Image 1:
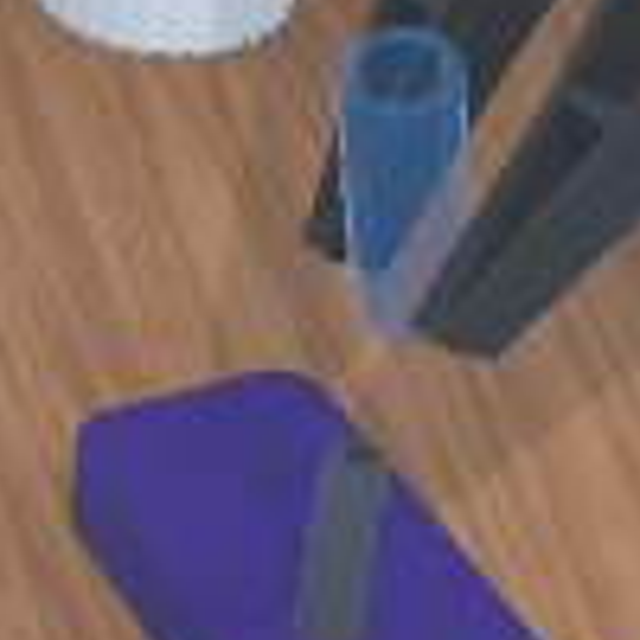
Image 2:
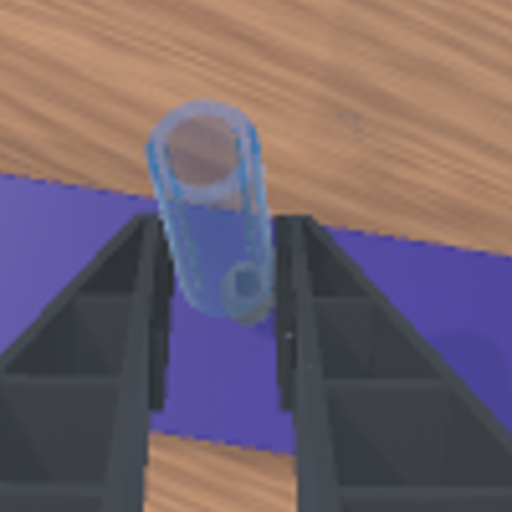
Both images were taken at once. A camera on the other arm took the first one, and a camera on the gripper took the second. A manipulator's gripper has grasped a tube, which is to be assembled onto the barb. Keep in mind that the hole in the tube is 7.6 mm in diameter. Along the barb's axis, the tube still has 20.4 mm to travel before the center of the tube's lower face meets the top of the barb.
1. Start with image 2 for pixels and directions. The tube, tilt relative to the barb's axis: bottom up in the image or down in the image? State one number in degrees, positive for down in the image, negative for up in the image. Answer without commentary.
17
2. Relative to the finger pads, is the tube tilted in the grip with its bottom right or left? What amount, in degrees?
5 deg right
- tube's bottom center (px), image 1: (411, 301)
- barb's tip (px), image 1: (358, 454)
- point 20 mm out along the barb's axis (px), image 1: (388, 294)
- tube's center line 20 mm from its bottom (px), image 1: (403, 157)
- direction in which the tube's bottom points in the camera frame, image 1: [0.17, 0.63, 0.76]
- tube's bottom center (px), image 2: (226, 273)
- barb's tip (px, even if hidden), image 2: (248, 283)
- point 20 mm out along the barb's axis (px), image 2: (247, 267)
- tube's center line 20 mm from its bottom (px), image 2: (212, 198)
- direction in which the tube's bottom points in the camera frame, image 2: [0.06, 0.42, 0.91]
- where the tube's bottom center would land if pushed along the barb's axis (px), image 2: (229, 289)
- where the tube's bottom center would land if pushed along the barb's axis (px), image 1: (379, 465)
